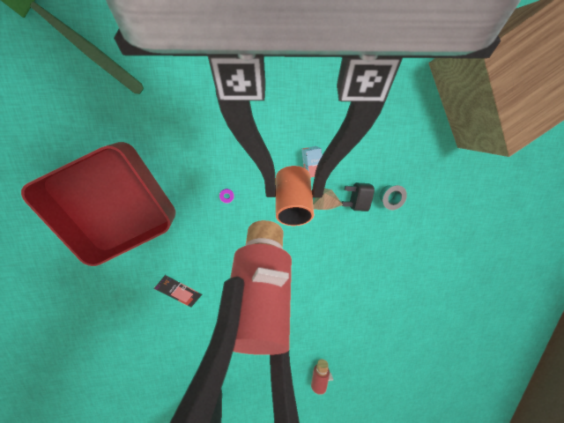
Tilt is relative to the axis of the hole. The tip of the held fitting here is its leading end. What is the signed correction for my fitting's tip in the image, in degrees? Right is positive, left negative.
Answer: -3°
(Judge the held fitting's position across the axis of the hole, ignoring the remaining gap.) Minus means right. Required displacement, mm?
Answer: -16 mm
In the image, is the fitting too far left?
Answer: Yes
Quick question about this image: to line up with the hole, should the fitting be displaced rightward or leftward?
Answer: It should be displaced rightward.
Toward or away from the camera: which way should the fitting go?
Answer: Away from the camera
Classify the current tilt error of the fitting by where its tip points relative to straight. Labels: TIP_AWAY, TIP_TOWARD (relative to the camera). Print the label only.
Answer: TIP_AWAY
